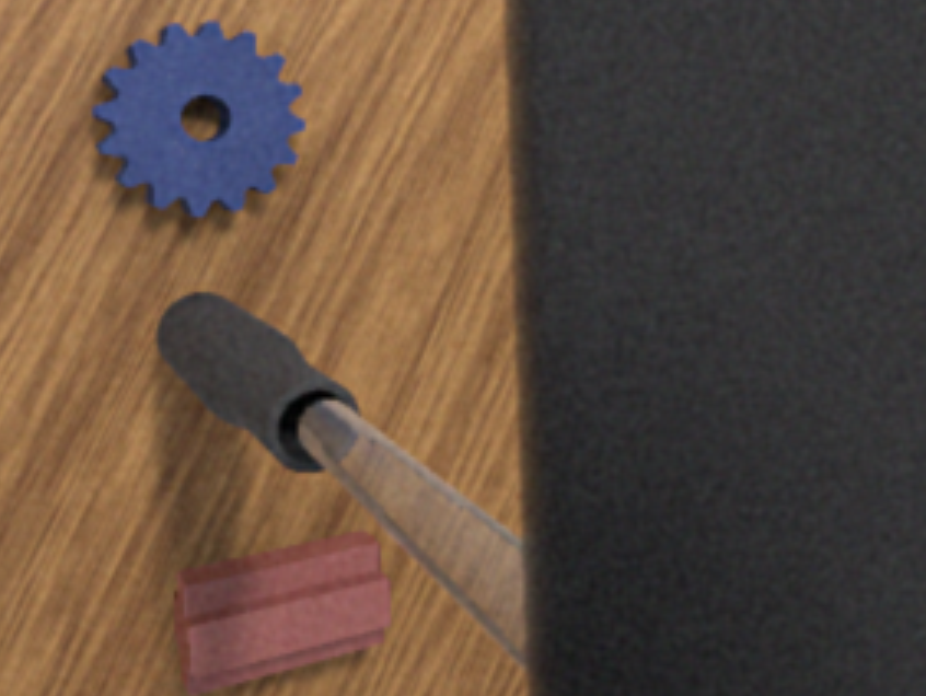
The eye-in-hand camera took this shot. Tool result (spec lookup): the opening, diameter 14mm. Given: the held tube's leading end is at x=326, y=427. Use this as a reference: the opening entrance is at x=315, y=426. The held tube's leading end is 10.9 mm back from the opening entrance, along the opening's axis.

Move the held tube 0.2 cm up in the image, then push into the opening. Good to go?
No. That move goes the wrong way. Shift the held tube 0.2 cm down in the image. Then slide it straight in.
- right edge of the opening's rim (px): x=351, y=422
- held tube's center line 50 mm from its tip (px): x=409, y=500
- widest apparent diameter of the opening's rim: 79 px
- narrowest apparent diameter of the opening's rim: 69 px
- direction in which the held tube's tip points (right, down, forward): [-0.50, 0.02, 0.87]
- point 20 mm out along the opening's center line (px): x=344, y=450
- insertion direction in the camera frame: [-0.52, 0.02, 0.85]
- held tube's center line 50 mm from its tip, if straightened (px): x=417, y=499
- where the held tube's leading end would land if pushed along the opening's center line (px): x=311, y=415
